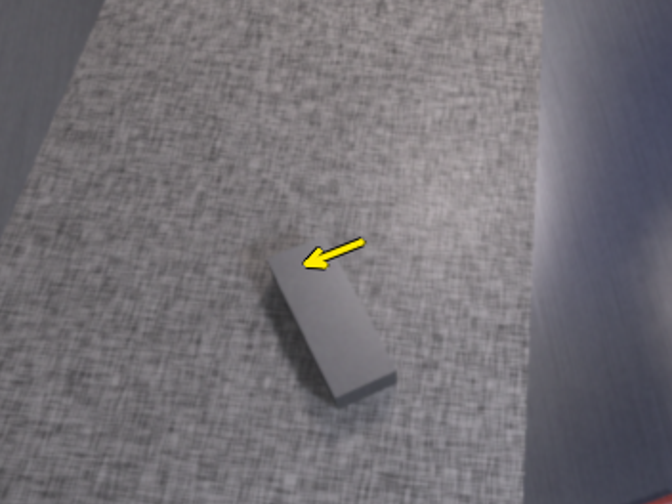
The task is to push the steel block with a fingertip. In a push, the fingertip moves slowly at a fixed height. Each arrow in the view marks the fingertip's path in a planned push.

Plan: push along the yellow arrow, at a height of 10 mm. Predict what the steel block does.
It slides, and turns counterclockwise by about 25° (seen from above).

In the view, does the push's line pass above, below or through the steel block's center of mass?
Above it

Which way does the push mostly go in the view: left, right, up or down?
left

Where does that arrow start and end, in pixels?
From (361, 242) to (307, 263)
